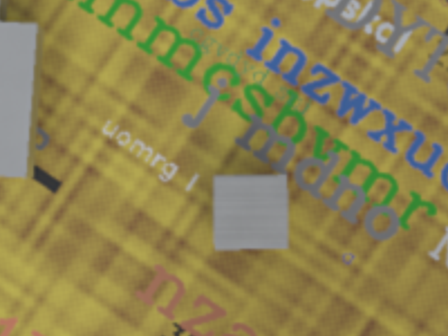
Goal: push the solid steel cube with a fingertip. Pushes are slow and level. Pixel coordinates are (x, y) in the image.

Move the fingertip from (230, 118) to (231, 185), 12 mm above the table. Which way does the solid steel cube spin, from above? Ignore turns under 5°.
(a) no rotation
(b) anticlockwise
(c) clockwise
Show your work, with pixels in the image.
In the image, it goes mostly down.
The center of mass is at (250, 210).
The push's line passes left of the center of mass.
Pushing down, left of the center of mass, turns it counterclockwise.
Answer: b
